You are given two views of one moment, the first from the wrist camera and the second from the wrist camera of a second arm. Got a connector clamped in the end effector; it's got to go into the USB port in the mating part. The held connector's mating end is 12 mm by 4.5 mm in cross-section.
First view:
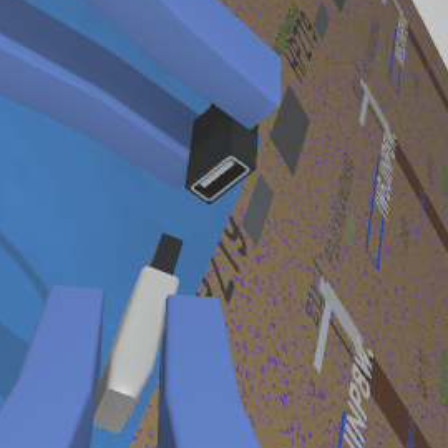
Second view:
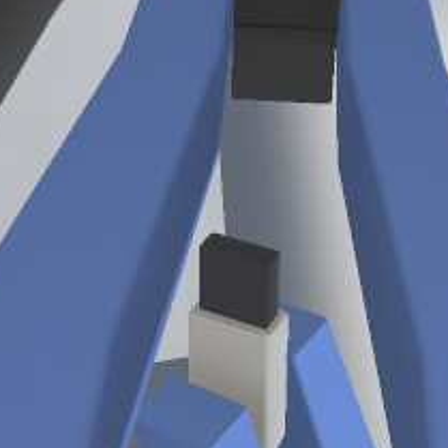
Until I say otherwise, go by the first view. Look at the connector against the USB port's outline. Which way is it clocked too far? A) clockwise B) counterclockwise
B

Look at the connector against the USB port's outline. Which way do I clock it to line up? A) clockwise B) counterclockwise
A

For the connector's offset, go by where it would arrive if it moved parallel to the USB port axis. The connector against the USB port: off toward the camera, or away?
toward the camera

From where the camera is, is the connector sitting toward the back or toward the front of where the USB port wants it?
front

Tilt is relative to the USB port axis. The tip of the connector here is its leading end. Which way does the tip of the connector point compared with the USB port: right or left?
Right

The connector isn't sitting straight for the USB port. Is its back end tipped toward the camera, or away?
Toward

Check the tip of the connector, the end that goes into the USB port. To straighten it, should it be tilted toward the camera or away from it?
Toward the camera

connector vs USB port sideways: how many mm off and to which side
9.6 mm, left

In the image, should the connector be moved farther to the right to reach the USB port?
Yes

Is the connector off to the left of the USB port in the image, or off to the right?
It's off to the left.

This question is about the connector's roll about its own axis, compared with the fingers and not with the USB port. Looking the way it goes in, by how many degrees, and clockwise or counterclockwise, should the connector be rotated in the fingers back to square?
It should be rotated 14° counterclockwise back to square.

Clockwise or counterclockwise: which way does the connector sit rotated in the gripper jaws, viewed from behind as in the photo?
Clockwise
